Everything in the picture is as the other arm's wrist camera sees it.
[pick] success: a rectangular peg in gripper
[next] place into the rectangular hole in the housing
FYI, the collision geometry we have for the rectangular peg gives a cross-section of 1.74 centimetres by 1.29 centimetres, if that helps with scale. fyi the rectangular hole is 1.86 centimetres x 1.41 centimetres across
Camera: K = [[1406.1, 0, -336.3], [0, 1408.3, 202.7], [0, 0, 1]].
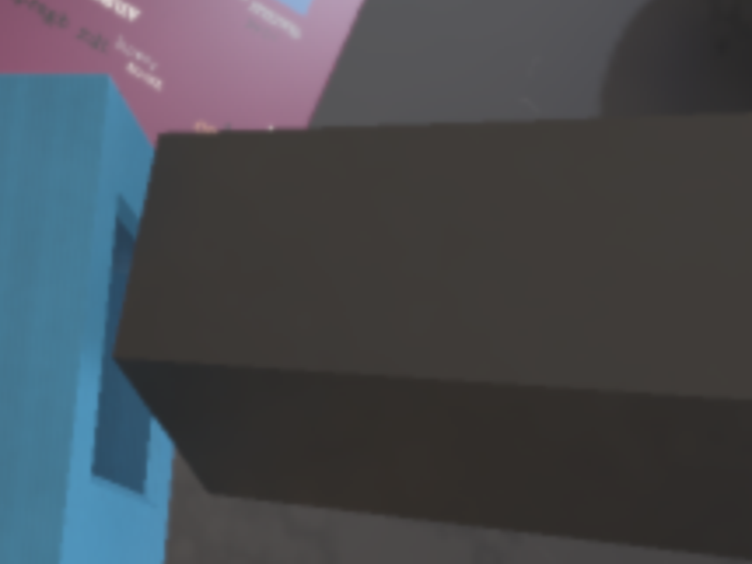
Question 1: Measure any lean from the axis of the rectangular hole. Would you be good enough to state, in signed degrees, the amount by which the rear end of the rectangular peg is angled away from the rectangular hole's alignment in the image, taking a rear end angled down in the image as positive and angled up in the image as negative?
-2°

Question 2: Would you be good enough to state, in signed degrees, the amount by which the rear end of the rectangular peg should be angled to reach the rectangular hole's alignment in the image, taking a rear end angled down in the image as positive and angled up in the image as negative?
+2°

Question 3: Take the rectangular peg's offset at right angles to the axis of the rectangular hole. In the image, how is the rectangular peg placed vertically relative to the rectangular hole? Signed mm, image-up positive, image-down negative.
+2.5 mm

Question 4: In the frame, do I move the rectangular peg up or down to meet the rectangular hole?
down

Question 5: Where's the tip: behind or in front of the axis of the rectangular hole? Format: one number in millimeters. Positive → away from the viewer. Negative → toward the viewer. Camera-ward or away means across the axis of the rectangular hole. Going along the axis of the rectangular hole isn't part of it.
-4.8

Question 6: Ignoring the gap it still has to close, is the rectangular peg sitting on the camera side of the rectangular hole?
Yes

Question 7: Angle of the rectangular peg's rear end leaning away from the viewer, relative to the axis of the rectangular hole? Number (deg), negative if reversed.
-9

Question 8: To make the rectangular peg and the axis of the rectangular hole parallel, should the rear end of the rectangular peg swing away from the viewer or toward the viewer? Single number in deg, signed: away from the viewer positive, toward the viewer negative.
9

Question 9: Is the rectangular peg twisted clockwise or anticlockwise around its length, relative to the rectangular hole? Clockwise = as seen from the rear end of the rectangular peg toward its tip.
clockwise
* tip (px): (184, 321)
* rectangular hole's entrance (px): (138, 362)
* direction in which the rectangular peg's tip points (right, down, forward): [-0.79, 0.00, 0.61]
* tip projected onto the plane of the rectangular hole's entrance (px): (124, 316)
